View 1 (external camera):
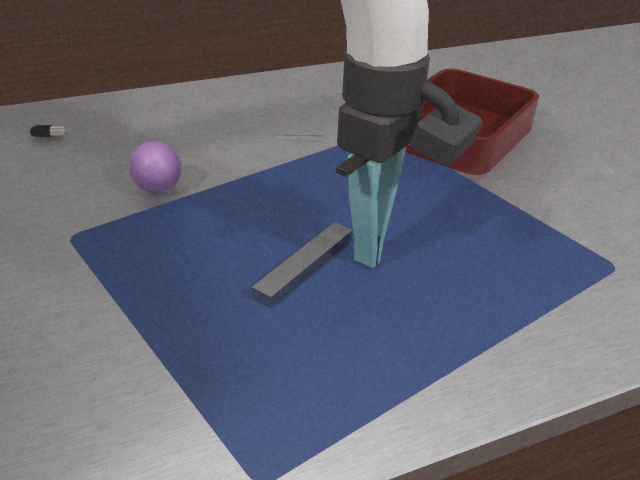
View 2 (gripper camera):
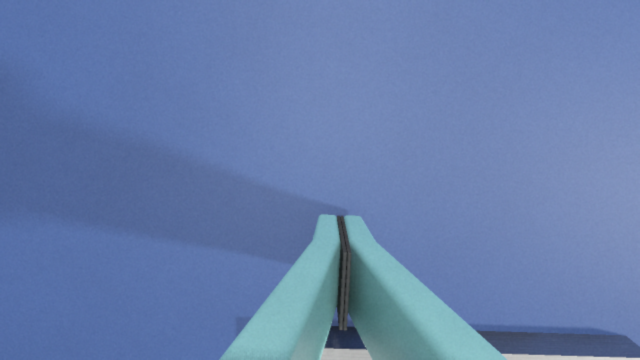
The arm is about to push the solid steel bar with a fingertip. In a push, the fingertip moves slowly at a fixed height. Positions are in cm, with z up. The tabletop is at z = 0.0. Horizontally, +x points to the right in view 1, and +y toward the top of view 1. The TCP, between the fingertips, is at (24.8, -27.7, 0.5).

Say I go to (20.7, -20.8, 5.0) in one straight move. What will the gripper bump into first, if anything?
Nothing
